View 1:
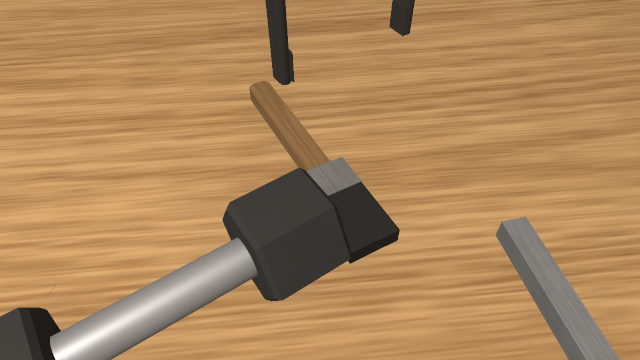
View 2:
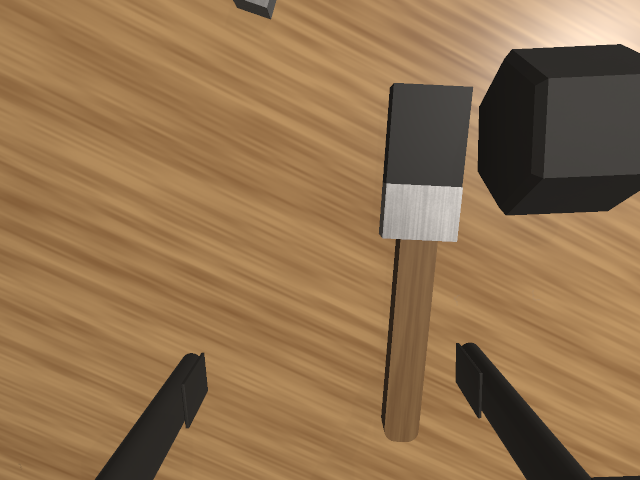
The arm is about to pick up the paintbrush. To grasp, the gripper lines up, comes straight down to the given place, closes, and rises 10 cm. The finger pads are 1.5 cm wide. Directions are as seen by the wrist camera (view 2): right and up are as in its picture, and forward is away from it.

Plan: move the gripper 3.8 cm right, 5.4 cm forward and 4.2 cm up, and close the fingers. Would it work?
Yes

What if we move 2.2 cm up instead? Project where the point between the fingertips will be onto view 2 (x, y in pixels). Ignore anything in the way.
[330, 306]

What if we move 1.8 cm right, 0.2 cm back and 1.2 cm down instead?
[380, 402]

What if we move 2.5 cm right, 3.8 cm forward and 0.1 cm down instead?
[382, 344]

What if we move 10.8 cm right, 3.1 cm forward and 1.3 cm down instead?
[574, 375]

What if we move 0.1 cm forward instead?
[330, 366]

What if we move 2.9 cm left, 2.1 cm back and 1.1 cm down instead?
[239, 422]
